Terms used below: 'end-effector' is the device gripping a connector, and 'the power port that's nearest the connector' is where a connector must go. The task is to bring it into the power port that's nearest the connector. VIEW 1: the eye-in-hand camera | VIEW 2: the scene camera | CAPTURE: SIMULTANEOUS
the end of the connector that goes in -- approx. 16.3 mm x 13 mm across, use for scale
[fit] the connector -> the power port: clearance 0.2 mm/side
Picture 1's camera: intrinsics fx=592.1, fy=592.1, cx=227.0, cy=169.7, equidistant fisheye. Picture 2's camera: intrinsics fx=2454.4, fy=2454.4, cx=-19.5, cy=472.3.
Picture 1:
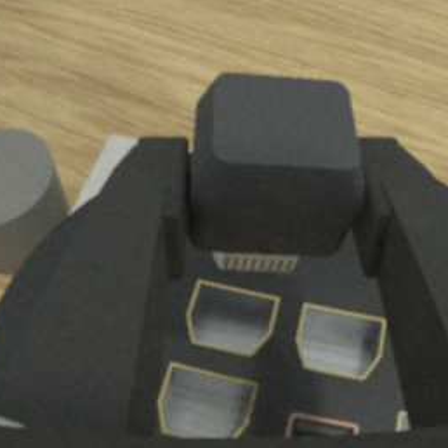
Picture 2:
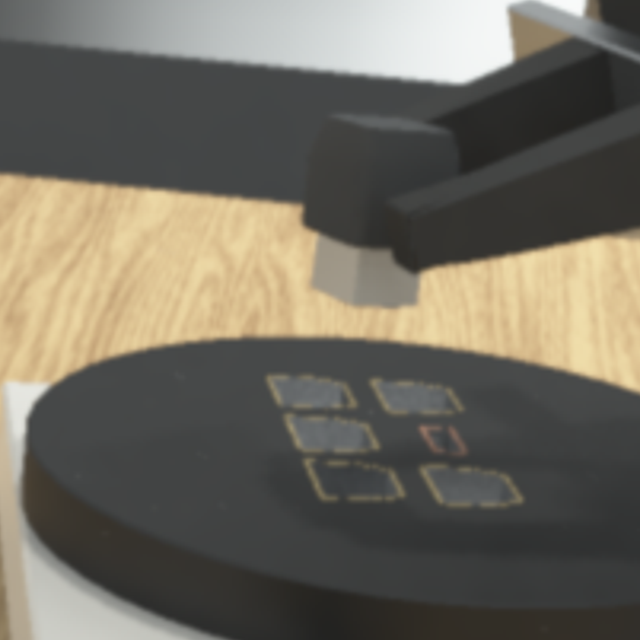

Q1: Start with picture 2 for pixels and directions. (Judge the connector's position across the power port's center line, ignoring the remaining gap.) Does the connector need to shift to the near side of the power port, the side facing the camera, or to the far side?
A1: near

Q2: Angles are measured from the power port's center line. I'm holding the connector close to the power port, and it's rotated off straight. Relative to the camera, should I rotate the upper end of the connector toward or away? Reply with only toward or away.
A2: toward

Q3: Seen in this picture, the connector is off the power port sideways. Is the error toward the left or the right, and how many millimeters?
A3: Toward the left, 2 mm
